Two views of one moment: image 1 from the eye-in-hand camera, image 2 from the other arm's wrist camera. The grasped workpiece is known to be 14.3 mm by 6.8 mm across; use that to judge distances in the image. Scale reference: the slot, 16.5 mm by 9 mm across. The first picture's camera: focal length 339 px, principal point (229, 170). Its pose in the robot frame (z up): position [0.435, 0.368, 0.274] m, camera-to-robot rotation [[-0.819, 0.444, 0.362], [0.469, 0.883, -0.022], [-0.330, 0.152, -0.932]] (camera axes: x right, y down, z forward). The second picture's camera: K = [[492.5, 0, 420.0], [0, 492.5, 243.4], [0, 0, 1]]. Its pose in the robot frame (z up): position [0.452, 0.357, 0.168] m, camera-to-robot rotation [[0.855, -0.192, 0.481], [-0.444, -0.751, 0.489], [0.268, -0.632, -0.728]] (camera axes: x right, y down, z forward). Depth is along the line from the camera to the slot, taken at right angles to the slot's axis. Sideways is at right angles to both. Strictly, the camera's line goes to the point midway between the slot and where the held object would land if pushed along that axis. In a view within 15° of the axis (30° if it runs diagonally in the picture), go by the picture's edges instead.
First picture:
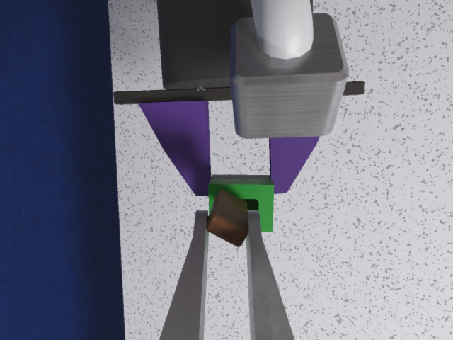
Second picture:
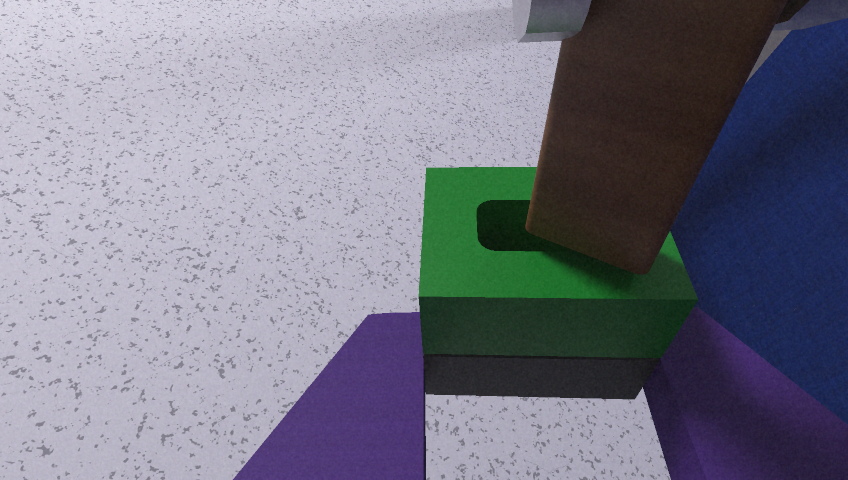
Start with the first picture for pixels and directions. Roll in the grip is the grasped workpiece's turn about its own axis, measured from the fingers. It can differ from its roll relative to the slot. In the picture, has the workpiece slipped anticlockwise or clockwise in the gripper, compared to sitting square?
clockwise
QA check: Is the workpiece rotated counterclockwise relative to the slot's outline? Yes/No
No
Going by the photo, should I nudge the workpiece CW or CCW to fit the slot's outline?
Nudge it 28° CCW.
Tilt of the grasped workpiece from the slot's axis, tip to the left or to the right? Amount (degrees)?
Right, 1°
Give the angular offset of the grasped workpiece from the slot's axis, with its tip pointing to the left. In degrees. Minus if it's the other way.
-1
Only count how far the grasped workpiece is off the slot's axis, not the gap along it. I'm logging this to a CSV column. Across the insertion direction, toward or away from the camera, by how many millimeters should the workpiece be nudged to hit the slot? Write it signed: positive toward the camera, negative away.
-3.5
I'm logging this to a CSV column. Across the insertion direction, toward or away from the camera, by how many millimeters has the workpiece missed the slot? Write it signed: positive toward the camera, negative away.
3.5
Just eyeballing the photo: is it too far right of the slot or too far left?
It's too far left.
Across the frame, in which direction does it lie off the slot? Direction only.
left
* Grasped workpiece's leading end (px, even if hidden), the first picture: (230, 201)
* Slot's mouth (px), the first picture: (241, 208)
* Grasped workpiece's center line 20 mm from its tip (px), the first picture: (228, 214)
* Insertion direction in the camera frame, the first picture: [0.02, -0.17, 0.98]
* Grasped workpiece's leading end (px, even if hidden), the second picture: (589, 239)
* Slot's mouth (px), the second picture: (543, 224)
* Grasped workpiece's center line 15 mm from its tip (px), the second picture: (626, 132)
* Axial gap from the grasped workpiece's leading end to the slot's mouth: 1.1 mm
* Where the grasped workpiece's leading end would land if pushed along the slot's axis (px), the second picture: (587, 245)
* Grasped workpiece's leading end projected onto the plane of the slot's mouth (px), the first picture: (230, 200)
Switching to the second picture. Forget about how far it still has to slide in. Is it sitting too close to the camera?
Yes
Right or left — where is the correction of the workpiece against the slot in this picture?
Left
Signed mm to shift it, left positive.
5.6 mm
